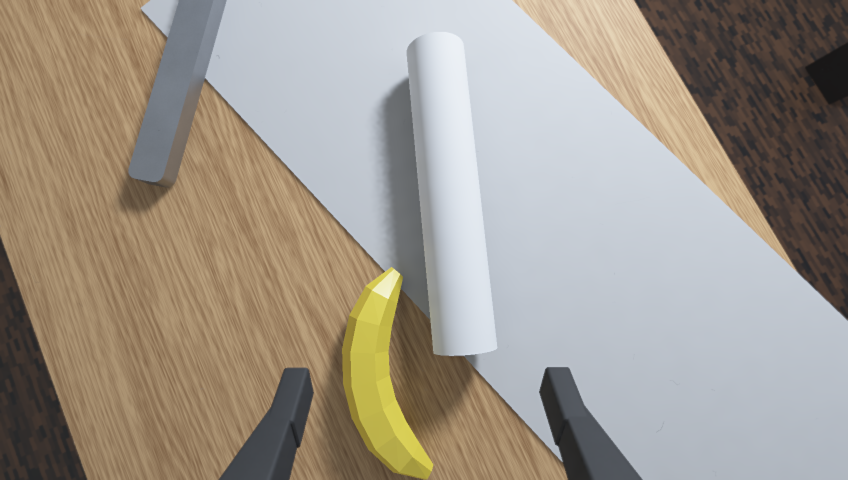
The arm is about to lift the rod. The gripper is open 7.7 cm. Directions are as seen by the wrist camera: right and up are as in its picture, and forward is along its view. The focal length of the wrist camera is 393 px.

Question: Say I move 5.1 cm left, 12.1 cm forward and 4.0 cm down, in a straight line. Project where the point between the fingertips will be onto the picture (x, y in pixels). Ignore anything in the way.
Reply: (347, 375)

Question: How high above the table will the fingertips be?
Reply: 2.2 cm

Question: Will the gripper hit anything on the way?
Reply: No.
